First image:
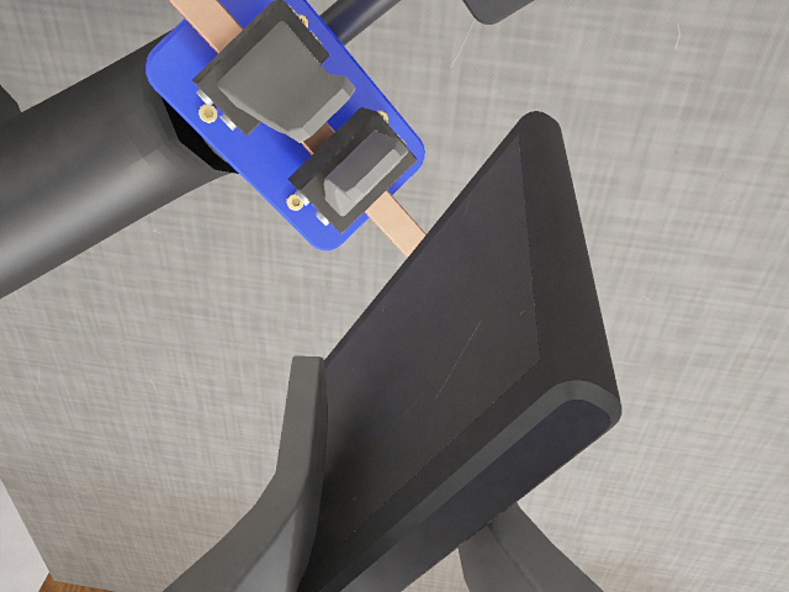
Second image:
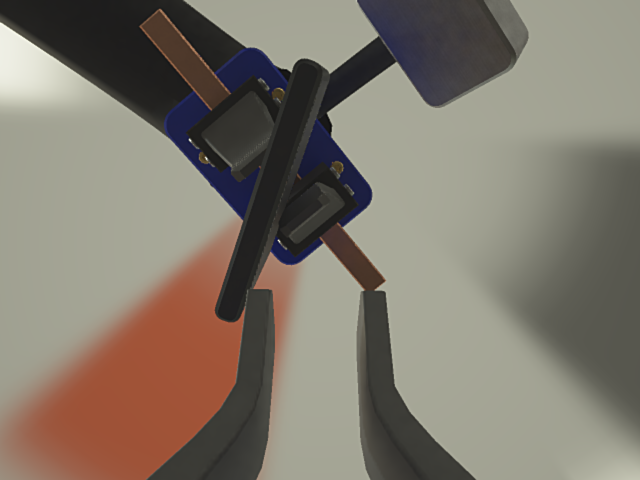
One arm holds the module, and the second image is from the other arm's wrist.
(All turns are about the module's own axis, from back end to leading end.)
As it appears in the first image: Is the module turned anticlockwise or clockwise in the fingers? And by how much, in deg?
clockwise, 32°
